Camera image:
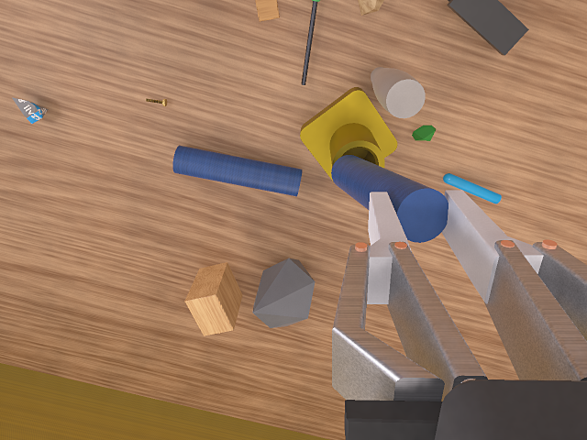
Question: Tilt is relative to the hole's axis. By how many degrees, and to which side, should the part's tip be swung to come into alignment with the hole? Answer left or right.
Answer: 15 degrees, right
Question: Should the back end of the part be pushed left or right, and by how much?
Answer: Left, 15°
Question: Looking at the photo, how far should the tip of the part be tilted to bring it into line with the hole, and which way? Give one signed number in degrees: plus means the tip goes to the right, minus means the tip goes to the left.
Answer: 15°
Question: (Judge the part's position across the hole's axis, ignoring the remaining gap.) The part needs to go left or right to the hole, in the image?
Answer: Right
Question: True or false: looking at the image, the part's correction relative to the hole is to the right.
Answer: True
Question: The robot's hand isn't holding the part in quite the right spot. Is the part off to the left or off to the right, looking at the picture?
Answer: It's off to the left.
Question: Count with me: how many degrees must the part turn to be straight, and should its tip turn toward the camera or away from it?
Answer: 7 degrees, toward the camera.
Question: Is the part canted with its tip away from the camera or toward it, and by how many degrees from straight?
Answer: Tip away from the camera, 7°
